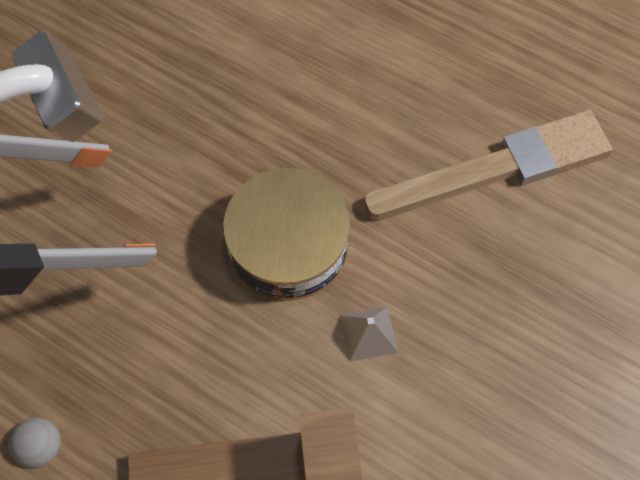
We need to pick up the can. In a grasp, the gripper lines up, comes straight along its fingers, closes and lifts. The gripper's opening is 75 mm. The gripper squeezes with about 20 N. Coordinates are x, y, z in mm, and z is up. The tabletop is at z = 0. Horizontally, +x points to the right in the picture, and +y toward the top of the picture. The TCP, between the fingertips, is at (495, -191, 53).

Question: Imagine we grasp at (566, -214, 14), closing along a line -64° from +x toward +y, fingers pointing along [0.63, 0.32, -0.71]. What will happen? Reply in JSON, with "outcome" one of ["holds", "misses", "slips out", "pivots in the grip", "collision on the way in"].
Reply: {"outcome": "slips out"}
